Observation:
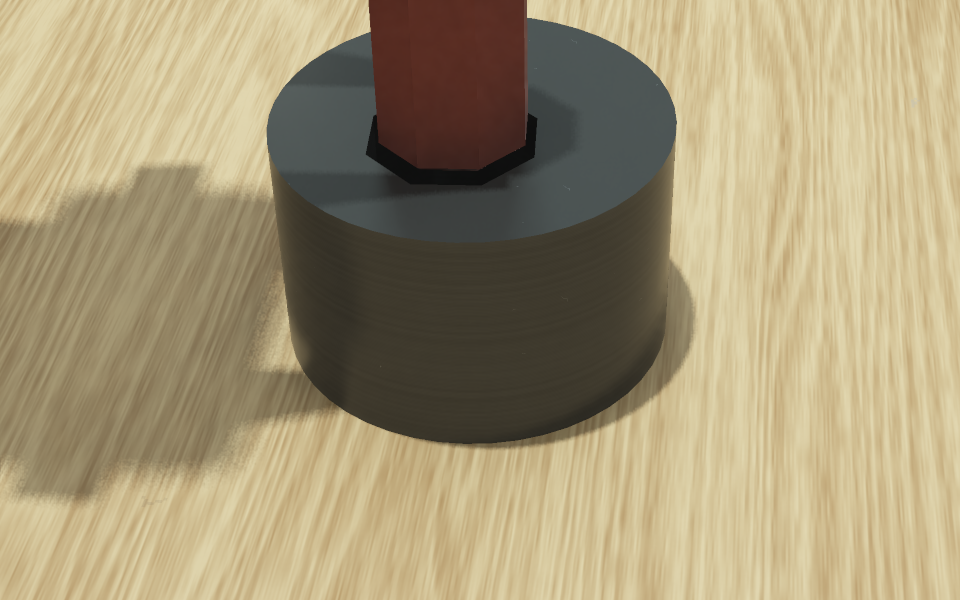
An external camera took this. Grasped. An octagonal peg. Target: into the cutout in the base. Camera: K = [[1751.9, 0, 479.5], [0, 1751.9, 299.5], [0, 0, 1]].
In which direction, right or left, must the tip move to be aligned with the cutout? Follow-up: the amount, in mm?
0.4 mm left
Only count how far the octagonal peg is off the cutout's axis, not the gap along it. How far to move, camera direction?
1.0 mm toward the camera.
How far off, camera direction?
1.0 mm too far from the camera.
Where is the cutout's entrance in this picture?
(452, 136)
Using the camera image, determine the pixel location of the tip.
(454, 132)
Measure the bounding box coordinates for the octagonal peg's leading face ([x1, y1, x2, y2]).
[386, 96, 521, 170]
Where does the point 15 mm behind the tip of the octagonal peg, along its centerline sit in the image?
(451, 64)
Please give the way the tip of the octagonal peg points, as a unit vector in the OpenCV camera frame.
[0.02, 0.77, 0.63]
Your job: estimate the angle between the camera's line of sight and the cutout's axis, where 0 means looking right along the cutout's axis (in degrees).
56
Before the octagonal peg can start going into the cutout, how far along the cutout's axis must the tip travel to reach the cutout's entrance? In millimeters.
0.2 mm
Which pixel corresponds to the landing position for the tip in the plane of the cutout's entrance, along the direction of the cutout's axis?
(454, 133)
